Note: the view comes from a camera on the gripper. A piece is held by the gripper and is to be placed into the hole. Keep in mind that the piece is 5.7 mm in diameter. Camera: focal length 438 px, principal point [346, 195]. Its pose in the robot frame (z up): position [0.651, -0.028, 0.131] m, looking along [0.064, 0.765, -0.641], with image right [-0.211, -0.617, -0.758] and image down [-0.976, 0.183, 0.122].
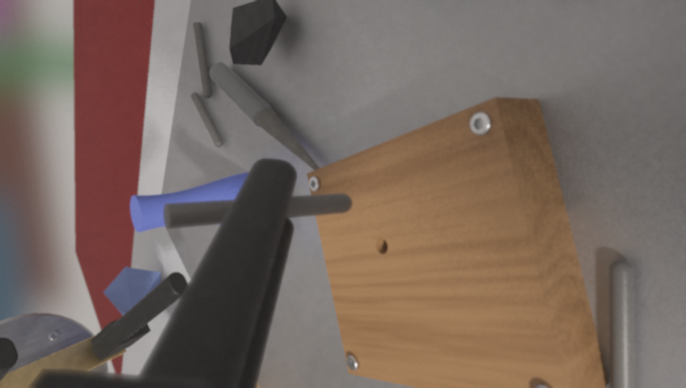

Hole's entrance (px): [381, 245]
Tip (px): [350, 202]
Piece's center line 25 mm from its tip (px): [272, 208]
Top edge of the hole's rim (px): [379, 237]
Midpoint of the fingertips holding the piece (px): [273, 200]
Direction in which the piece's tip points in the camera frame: [0.81, -0.05, 0.59]
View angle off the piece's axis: 53 deg
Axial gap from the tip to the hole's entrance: 24.8 mm
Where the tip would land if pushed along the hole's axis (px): [407, 192]

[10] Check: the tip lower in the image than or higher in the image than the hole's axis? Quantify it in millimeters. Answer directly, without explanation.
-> Higher, 15.7 mm

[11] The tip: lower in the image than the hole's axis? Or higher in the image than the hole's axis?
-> Higher

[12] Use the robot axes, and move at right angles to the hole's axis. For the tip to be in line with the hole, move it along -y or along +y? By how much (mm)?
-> +y, 17.4 mm

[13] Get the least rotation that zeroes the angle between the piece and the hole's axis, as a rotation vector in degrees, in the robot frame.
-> [3, -5, 0]

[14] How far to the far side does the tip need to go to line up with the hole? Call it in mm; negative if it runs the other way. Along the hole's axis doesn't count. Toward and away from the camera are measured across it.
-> 17.7

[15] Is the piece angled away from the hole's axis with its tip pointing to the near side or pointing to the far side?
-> Near side

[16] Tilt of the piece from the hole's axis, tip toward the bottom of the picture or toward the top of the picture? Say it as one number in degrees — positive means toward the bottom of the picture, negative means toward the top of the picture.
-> 5

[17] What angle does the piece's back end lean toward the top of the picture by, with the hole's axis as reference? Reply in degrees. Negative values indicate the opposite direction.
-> 5

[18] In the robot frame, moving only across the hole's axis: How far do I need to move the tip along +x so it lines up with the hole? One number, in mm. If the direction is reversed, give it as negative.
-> -16.1

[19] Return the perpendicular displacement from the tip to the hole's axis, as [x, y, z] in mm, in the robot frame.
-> [-16.1, 17.4, 0.0]
